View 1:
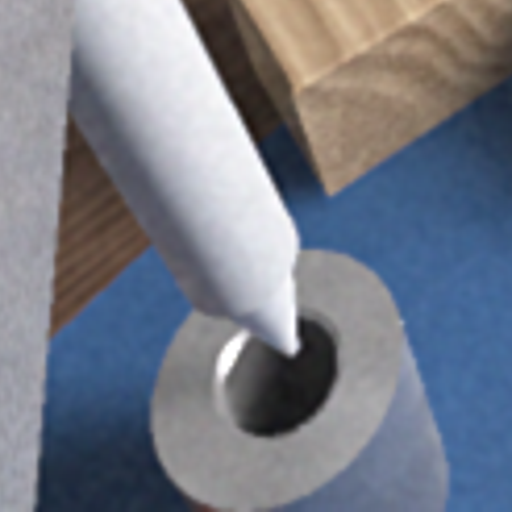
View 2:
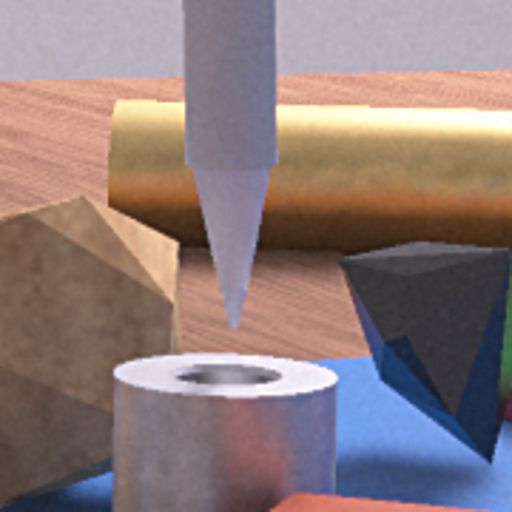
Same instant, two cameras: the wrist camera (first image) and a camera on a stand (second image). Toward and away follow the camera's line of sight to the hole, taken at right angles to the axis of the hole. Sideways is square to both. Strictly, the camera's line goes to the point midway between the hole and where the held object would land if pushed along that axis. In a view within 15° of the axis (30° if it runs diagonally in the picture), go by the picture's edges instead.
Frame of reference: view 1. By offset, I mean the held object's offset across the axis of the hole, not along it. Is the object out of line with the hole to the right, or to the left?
right

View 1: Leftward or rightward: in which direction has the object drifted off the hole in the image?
Rightward
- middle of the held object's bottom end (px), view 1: [291, 350]
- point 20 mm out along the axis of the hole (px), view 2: [227, 197]

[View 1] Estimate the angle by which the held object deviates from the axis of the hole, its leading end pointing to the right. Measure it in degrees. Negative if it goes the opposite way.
3

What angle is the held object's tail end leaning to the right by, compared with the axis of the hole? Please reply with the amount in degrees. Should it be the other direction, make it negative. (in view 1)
-3
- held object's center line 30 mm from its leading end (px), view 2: [230, 64]
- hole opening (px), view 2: [225, 374]
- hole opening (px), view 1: [279, 371]
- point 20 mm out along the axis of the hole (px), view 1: [237, 280]
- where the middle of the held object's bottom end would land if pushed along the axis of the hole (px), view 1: [301, 371]
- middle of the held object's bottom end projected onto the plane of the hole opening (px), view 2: [233, 371]

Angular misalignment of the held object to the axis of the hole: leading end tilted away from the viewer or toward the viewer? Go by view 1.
toward
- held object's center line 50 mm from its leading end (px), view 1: [134, 74]
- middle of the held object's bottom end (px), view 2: [234, 327]
